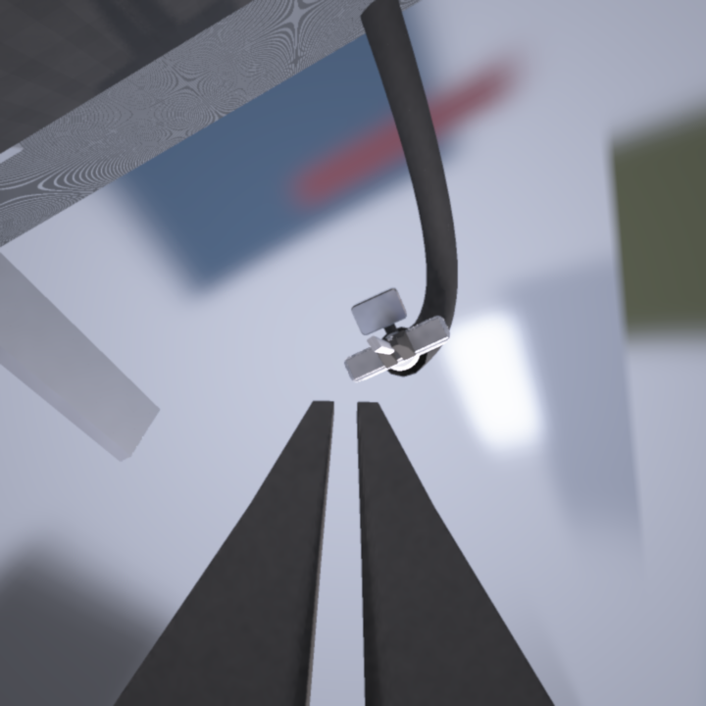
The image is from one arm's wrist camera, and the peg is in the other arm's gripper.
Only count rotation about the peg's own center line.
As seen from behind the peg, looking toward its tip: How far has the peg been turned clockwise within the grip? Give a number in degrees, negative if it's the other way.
8
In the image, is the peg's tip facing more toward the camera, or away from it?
toward
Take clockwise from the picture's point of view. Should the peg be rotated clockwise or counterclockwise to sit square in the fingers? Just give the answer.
clockwise
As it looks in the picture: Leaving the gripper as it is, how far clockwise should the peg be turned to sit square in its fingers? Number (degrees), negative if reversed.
8
